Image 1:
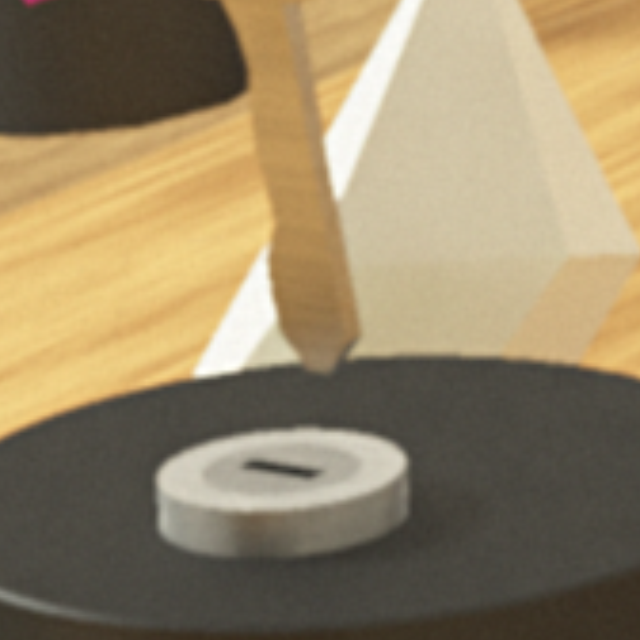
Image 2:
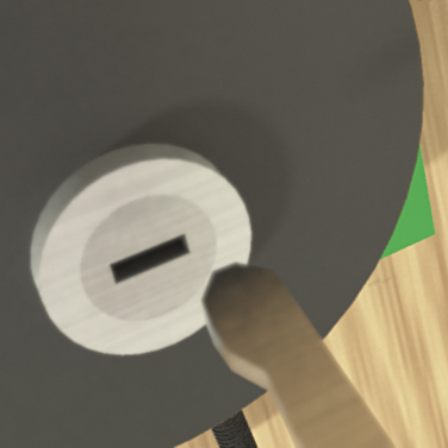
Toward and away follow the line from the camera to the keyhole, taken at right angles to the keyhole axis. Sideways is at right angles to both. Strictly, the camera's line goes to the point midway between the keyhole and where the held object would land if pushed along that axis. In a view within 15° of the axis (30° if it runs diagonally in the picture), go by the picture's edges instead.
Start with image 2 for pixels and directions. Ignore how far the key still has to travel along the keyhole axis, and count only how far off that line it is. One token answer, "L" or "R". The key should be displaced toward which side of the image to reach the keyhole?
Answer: L
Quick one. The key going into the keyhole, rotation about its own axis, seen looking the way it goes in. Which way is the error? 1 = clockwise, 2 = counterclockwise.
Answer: 1
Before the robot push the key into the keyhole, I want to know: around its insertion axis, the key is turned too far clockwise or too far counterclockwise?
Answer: Too far clockwise
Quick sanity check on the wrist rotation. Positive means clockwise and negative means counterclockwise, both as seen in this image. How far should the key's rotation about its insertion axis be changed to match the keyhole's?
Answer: -2°
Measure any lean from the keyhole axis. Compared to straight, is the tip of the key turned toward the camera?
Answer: Yes
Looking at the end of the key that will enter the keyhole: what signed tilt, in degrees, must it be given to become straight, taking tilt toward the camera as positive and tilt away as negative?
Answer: -9°
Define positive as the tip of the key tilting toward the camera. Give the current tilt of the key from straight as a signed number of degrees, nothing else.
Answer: 9
